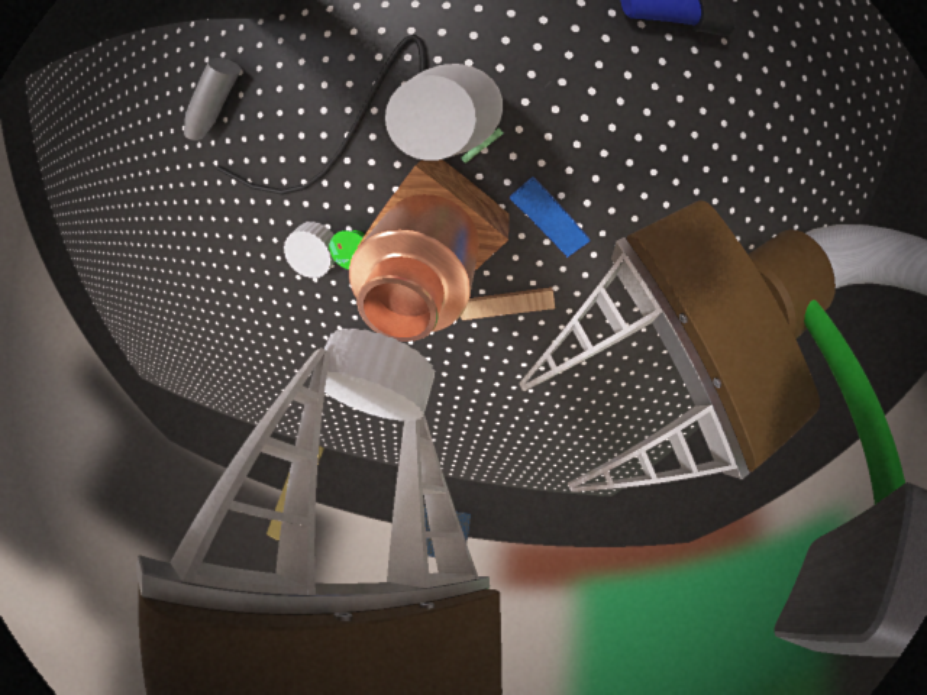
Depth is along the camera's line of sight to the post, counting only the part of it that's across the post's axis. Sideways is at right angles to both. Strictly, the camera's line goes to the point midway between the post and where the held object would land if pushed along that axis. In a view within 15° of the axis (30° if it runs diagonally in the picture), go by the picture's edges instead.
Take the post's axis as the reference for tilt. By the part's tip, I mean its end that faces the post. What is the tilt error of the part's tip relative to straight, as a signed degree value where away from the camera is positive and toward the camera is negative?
-16°
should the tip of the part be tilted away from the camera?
yes
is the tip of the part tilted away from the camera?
no
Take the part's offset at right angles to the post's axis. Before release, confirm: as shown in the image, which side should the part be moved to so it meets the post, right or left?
Left
